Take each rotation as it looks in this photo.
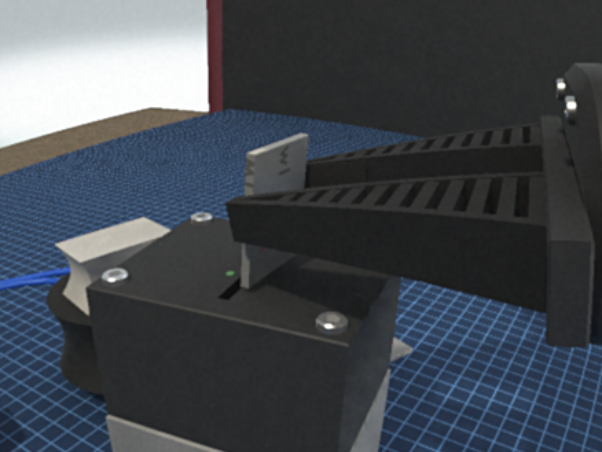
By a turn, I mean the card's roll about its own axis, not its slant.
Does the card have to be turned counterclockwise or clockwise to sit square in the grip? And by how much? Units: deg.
8° counterclockwise

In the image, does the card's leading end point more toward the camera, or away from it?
away

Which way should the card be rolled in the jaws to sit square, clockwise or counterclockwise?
counterclockwise
